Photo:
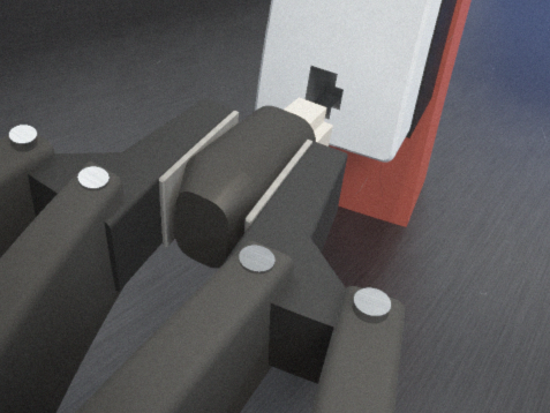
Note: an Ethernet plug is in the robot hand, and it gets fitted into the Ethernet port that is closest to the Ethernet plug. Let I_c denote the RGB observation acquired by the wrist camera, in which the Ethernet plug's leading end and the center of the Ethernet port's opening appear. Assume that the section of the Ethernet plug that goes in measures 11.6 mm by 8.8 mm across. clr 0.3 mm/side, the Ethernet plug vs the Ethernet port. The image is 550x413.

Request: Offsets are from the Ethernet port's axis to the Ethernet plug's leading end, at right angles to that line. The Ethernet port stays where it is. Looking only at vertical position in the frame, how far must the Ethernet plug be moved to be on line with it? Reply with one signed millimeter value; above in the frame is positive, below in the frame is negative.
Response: +3 mm

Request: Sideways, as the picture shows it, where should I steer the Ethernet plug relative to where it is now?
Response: Further left
